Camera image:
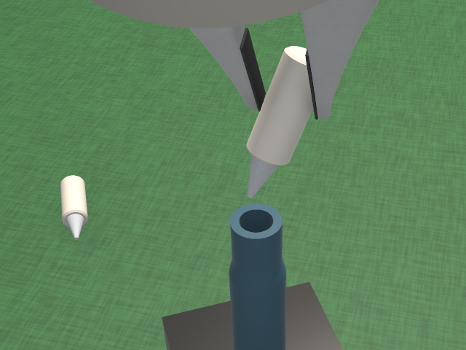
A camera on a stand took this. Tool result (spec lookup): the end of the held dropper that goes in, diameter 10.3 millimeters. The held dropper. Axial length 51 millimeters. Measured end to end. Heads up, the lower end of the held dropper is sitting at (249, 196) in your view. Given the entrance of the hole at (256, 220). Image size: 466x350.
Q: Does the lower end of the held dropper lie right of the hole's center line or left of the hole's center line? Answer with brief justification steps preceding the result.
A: Tip at (249, 196), hole at (256, 220)
Gap along the axis ≈ 11.5 mm
Pushed straight in, it lands at (250, 222)
Its miss has a component of 5.5 px left
Scale that way ≈ 2.95 px/mm
Offset = 5.5 / 2.95 = 1.9 mm
Answer: left
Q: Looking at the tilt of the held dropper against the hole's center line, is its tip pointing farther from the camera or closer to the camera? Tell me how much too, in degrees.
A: 11° closer
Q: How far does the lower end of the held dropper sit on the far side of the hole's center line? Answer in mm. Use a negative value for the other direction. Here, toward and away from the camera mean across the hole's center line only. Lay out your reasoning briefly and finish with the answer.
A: Tip at (249, 196), hole at (256, 220)
Gap along the axis ≈ 11.5 mm
Pushed straight in, it lands at (250, 222)
Its miss has a component of 1.2 px closer to the camera
Scale that way ≈ 1.99 px/mm
Offset = 1.2 / 1.99 = 0.6 mm
Answer: -0.6
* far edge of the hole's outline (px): (255, 209)
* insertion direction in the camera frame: [0.04, 0.78, 0.62]
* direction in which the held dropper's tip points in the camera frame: [-0.33, 0.84, 0.44]
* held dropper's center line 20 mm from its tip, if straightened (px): (248, 147)
